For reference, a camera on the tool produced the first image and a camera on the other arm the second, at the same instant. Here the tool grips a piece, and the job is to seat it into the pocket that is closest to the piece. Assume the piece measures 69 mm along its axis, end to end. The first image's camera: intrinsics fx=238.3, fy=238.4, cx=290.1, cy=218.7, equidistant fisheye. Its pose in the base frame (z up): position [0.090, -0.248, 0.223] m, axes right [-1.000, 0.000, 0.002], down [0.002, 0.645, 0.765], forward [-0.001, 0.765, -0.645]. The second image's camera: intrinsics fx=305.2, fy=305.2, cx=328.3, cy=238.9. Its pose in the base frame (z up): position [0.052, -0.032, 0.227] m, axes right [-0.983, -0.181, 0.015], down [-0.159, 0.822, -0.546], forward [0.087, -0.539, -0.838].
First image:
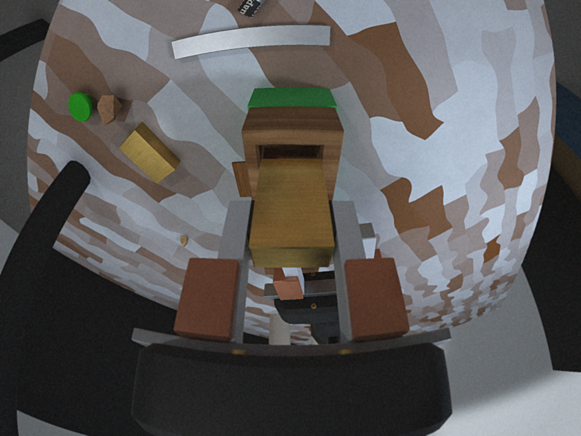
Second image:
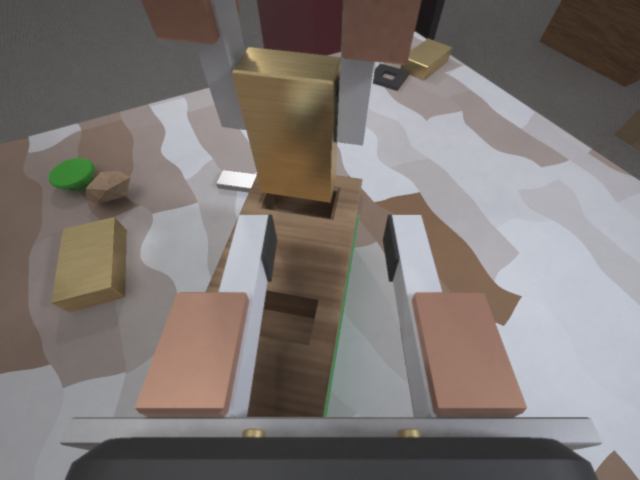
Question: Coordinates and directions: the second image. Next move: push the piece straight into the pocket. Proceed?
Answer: Yes. It's lined up and straight, so guide it straight in.

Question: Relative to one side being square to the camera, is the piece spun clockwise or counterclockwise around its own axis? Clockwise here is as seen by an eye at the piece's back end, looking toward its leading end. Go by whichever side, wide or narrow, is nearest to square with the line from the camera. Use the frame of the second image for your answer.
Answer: clockwise
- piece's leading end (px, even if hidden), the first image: (291, 169)
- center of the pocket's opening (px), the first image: (289, 159)
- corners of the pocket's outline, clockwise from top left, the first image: (258, 146), (321, 146), (318, 172), (260, 172)
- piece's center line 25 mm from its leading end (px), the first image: (291, 195)
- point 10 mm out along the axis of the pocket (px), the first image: (289, 168)
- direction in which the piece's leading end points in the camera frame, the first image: [0.00, -0.76, 0.64]
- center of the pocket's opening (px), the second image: (299, 197)
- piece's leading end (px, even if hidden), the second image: (299, 185)
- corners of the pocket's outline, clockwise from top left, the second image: (270, 179), (337, 188), (330, 217), (260, 206)
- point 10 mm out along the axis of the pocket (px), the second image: (298, 185)
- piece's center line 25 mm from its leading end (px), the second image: (296, 151)
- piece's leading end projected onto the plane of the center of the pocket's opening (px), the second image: (300, 198)
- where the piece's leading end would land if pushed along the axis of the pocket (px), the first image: (291, 160)
